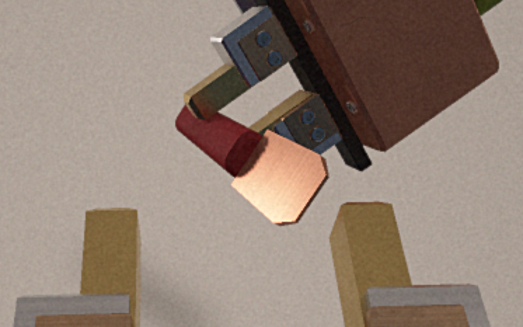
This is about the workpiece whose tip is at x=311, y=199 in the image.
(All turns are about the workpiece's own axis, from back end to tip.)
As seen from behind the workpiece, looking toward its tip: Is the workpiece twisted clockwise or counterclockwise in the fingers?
clockwise
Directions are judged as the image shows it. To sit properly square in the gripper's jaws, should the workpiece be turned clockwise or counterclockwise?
clockwise
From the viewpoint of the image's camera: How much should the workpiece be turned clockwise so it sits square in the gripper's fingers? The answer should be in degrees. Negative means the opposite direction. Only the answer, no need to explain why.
23
